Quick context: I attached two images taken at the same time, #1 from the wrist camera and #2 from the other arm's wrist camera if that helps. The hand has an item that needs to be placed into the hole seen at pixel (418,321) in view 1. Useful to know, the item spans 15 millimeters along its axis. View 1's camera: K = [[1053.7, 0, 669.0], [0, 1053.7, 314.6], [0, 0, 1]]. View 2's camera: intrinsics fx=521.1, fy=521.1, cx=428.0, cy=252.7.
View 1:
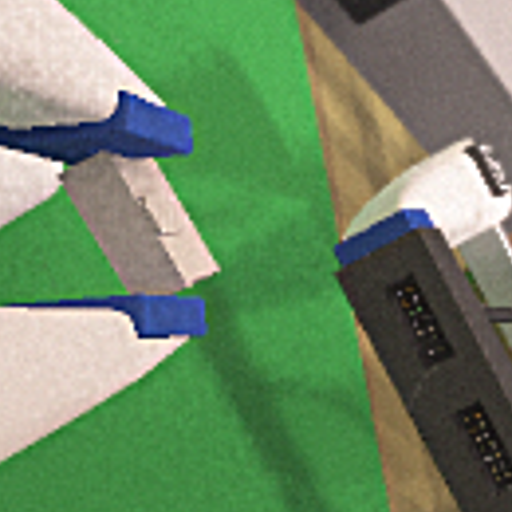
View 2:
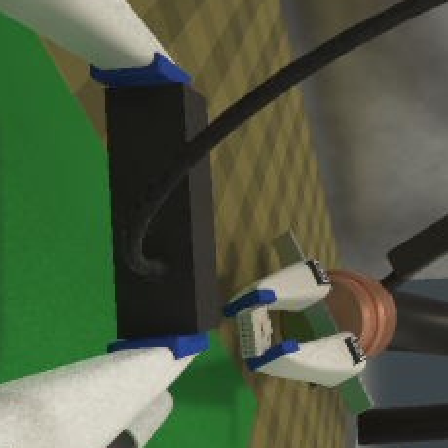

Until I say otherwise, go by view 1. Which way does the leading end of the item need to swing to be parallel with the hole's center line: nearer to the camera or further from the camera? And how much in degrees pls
7° nearer
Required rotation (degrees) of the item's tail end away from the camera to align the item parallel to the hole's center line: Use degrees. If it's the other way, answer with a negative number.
7
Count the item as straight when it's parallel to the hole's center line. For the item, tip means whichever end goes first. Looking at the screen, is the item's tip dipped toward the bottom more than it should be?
No
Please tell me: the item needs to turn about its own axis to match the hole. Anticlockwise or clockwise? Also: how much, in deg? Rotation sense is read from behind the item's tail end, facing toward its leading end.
0°
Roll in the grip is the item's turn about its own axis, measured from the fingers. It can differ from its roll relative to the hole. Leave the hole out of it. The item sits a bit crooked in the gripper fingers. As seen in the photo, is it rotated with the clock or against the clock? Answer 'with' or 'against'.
against
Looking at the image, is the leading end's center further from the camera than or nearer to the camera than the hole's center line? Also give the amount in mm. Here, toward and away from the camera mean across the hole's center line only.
17 mm further
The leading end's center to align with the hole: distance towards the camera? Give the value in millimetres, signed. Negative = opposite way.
17
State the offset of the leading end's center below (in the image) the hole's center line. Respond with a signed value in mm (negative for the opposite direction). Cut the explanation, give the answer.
-23
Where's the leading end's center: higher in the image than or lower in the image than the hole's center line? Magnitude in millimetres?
23 mm higher
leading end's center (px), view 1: (165, 223)
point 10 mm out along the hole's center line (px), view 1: (404, 325)
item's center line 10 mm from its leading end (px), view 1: (138, 228)
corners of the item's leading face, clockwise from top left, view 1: (109, 176), (151, 154), (220, 270), (179, 291)
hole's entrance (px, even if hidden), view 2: (185, 270)
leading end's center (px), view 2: (246, 335)
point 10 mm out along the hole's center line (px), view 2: (199, 270)
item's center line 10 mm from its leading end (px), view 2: (256, 329)
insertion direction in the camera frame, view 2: [-0.02, -0.04, -1.00]
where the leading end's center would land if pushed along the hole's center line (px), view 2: (165, 361)
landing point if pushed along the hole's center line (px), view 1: (329, 226)
